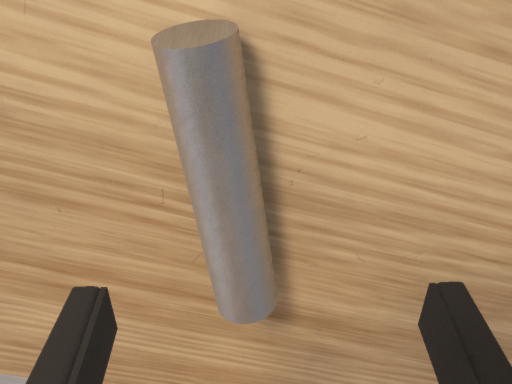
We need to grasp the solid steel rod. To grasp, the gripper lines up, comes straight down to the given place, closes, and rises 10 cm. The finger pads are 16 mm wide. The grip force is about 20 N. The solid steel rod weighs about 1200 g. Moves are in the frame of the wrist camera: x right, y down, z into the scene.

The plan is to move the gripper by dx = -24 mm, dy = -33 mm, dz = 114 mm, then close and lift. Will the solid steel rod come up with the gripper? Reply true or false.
true

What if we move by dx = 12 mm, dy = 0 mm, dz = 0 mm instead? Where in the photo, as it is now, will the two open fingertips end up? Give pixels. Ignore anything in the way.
(158, 307) and (468, 303)

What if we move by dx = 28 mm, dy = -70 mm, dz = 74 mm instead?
(231, 96) and (428, 94)
